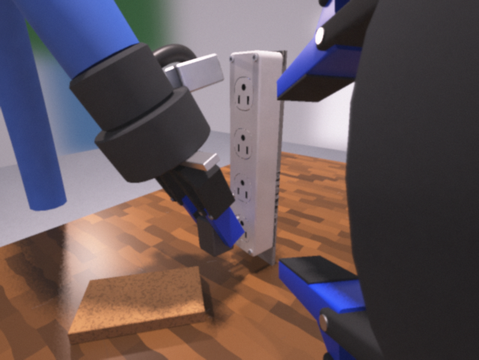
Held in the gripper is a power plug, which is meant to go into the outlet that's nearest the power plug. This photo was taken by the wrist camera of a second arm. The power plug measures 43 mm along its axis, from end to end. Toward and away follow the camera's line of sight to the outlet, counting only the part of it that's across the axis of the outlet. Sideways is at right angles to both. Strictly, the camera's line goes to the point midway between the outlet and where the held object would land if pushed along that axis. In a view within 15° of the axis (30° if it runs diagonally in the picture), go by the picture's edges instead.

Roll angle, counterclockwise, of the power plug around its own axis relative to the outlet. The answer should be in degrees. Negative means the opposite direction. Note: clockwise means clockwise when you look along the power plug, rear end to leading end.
8
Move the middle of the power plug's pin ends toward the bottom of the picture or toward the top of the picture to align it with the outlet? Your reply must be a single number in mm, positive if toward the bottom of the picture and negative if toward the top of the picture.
6
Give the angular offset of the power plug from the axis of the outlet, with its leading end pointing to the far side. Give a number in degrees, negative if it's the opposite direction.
0
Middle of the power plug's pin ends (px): (238, 223)
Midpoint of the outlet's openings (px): (242, 228)
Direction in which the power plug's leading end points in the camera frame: [0.77, -0.20, 0.61]
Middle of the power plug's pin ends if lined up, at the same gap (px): (240, 228)
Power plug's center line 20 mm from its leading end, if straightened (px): (223, 229)
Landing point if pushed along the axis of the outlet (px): (240, 223)
